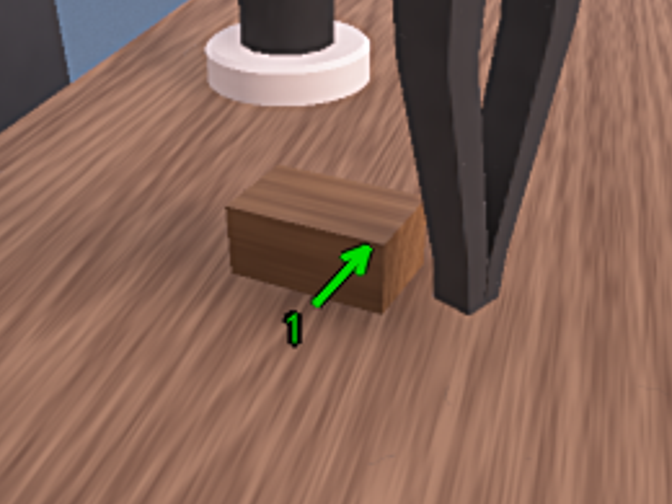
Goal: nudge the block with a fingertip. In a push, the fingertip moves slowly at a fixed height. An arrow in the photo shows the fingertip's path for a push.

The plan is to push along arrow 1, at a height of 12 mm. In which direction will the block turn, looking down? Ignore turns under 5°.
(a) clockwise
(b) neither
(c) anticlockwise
c
